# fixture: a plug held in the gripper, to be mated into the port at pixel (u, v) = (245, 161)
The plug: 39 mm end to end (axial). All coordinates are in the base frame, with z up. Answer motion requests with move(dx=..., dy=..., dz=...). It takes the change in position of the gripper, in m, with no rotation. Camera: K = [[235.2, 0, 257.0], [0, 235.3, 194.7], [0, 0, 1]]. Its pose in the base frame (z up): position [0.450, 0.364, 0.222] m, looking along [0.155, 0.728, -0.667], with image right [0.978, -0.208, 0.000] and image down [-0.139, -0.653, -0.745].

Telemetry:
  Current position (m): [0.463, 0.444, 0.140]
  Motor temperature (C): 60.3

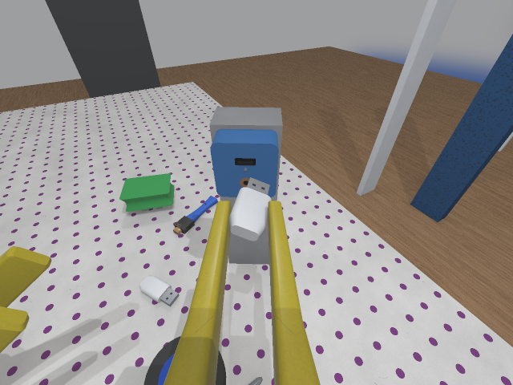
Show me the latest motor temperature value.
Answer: 60.3 C

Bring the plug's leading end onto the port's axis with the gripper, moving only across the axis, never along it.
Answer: move(dx=-0.009, dy=0.002, dz=0.004)
